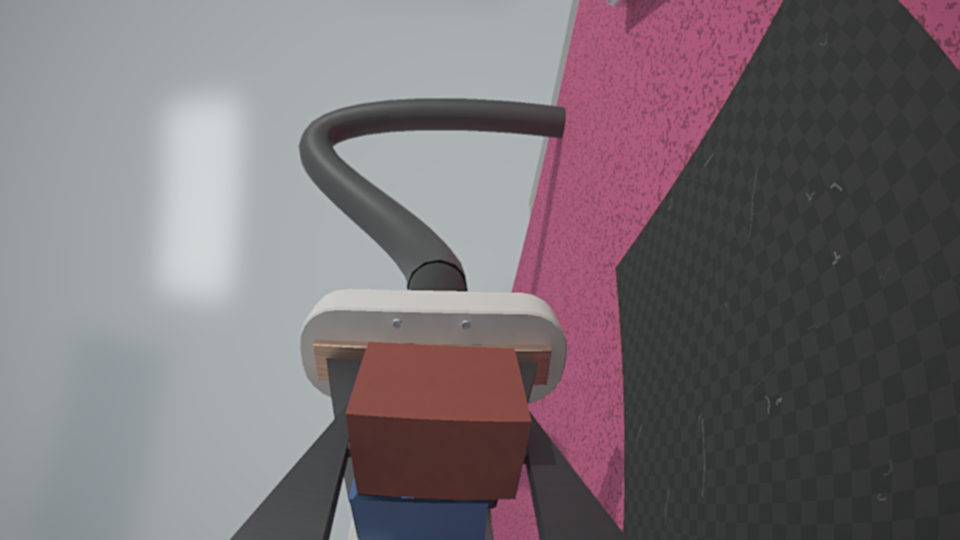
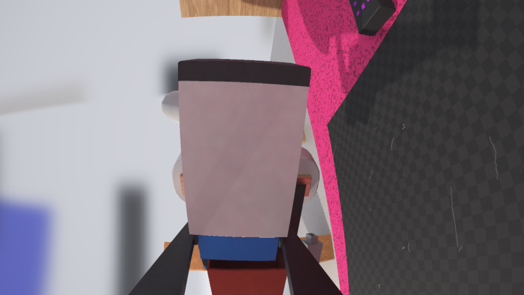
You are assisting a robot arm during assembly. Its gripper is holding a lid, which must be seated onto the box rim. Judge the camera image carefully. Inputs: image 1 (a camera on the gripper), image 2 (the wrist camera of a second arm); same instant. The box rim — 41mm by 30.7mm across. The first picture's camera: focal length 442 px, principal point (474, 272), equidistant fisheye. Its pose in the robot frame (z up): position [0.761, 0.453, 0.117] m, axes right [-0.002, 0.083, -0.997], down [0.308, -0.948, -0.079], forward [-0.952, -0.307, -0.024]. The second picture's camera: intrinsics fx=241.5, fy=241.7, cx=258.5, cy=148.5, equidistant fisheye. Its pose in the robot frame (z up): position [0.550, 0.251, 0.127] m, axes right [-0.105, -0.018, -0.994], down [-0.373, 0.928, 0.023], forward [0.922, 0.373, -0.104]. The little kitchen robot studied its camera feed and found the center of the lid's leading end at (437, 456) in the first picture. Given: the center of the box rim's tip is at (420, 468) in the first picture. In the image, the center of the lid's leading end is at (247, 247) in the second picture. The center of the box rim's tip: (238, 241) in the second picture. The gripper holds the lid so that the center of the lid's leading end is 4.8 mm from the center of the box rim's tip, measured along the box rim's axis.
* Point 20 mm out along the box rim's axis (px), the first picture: (418, 419)
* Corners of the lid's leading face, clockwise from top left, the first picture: (373, 417), (503, 422), (515, 500), (356, 493)
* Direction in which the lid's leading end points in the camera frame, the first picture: [-0.07, 0.93, 0.37]
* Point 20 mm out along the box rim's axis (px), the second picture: (237, 262)
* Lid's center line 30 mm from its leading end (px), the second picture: (247, 275)
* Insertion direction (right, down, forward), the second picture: [0.06, -0.92, -0.38]
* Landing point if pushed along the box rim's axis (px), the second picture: (247, 242)
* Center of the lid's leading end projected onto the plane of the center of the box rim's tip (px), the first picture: (437, 467)
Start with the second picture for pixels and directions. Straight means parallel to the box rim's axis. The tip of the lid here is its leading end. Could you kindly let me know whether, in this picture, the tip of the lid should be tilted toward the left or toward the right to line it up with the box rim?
The tip should be tilted toward the right.
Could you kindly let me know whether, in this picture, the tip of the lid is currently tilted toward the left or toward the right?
The tip is tilted toward the left.
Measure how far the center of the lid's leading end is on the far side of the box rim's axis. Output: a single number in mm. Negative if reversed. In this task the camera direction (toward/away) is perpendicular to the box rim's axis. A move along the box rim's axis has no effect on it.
-0.2
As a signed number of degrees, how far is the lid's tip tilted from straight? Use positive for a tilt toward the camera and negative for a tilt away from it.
+3°
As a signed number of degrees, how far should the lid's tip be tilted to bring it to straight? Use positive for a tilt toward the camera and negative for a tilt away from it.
-3°
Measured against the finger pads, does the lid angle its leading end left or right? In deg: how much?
0 degrees
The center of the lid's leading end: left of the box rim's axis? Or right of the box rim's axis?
Right
